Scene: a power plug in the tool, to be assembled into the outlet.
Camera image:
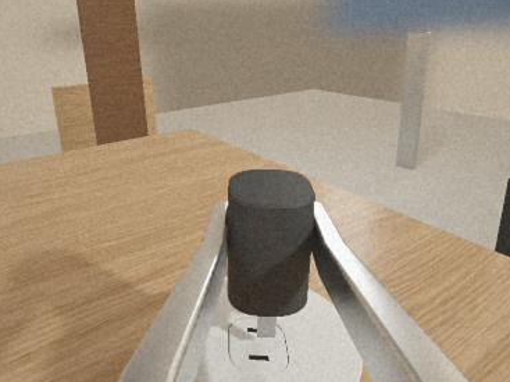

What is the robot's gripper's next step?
Tilt the power plug's back end 6 deg right, pivoting on its tip. Turn it 2 deg counterclockwise, as seen from its back end. Shift the power plug 1.4 mm left and 4.0 mm toward the camera. Then guide it straight in.

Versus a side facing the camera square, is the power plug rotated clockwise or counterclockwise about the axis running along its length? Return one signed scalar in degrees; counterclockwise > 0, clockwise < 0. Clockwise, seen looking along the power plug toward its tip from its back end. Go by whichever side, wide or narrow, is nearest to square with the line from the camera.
5
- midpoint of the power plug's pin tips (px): (265, 323)
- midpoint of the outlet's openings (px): (257, 343)
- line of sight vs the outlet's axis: 47 deg
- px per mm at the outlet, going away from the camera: 2.1
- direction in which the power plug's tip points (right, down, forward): [-0.01, 0.95, 0.31]
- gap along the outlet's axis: 5.7 mm
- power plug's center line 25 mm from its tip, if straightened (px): (275, 264)
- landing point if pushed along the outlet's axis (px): (262, 336)
